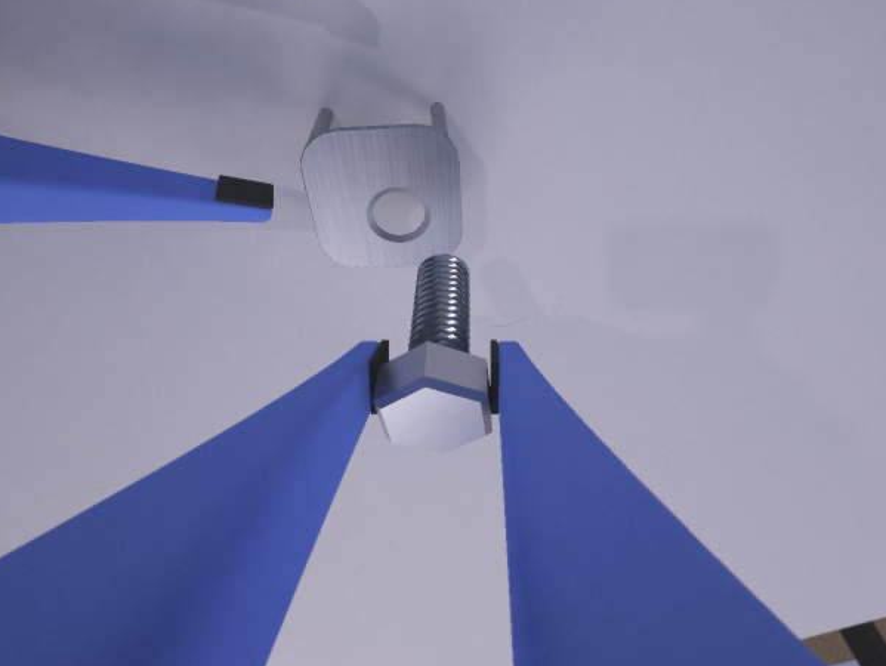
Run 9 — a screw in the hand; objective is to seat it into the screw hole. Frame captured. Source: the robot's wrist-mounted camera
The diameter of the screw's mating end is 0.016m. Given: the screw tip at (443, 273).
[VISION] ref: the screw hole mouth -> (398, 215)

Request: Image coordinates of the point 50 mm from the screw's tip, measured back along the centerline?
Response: (435, 413)
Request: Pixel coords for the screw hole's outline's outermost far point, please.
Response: (400, 237)
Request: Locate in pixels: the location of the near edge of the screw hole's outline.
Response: (397, 192)
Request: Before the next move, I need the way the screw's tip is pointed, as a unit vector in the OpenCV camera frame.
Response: [-0.02, -0.65, 0.76]
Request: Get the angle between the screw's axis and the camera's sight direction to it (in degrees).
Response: 39°
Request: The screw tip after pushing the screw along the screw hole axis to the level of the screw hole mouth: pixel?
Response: (439, 224)
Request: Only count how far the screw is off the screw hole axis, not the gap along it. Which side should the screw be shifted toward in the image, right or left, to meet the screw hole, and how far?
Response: Left, 14 mm
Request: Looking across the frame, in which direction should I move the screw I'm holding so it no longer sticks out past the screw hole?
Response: To the left.
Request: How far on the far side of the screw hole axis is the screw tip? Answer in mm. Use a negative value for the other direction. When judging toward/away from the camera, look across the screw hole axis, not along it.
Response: 3
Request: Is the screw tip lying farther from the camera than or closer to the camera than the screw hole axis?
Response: Farther
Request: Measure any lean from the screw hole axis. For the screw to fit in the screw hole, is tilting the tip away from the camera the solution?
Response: Yes
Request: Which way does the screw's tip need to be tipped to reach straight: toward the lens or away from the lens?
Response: Away from the lens, by 3°.
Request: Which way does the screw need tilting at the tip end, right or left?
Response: Left
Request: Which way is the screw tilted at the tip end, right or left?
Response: Right
